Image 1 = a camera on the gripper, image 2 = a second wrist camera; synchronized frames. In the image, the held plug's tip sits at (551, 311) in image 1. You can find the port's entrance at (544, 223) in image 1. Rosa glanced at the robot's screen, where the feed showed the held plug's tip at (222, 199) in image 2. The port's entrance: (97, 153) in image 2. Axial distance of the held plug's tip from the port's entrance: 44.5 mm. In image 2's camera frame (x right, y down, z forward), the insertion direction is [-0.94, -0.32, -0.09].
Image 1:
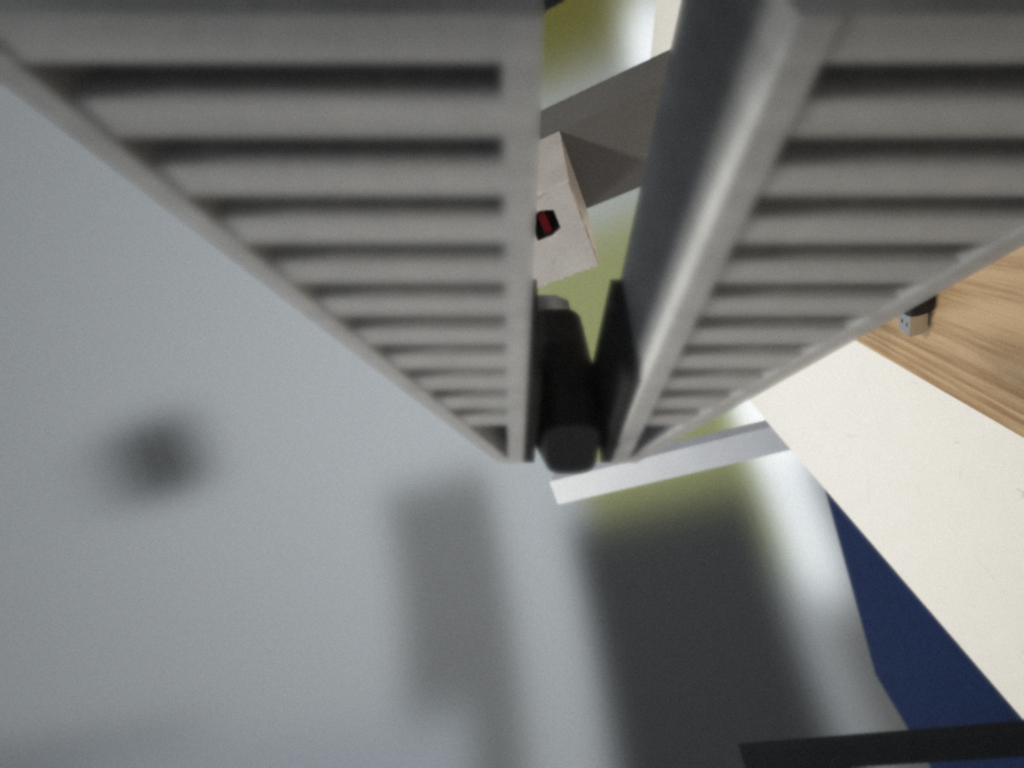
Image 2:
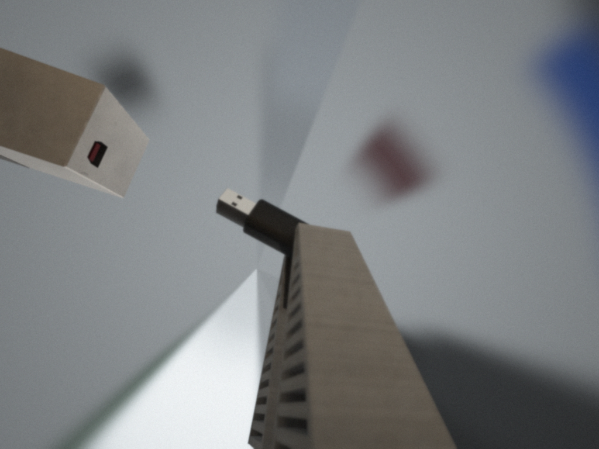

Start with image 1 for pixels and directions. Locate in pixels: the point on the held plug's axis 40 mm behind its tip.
(566, 415)

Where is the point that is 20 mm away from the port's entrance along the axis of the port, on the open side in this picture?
(548, 259)

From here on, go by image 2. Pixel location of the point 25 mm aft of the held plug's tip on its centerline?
(284, 232)

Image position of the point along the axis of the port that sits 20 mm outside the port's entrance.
(155, 172)

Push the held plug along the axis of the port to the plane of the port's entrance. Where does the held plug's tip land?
(95, 156)

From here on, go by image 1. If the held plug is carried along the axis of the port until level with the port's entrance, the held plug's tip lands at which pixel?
(543, 220)

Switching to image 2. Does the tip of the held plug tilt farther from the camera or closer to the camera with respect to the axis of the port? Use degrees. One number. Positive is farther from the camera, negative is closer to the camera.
+6.5

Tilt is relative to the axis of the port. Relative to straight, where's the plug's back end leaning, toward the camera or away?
It's leaning toward the camera.

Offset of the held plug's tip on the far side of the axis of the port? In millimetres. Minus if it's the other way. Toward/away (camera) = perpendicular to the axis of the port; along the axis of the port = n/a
-0.2

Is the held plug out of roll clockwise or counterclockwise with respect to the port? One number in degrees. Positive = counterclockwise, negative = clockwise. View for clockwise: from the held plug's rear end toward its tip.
-23.8

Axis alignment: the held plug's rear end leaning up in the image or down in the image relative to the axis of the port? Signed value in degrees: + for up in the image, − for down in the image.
-9.6

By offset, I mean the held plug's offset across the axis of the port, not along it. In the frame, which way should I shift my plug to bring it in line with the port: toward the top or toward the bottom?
top

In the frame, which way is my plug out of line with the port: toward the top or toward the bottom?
bottom
